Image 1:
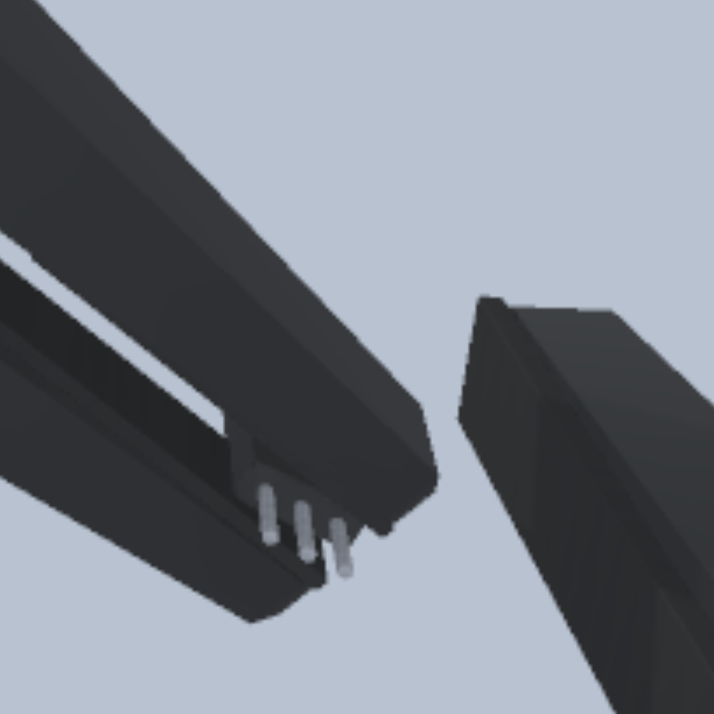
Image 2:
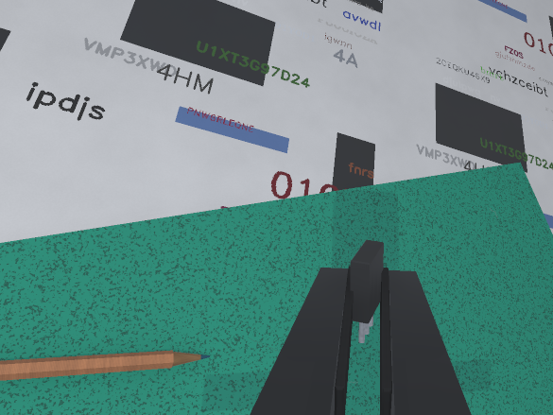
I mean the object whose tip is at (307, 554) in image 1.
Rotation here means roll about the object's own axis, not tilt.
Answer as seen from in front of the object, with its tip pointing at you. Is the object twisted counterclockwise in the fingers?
yes

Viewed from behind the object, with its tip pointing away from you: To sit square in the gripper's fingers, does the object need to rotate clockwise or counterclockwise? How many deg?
counterclockwise, 15.9 degrees

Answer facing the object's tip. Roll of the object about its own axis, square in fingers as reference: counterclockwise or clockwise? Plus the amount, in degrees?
counterclockwise, 15.9 degrees
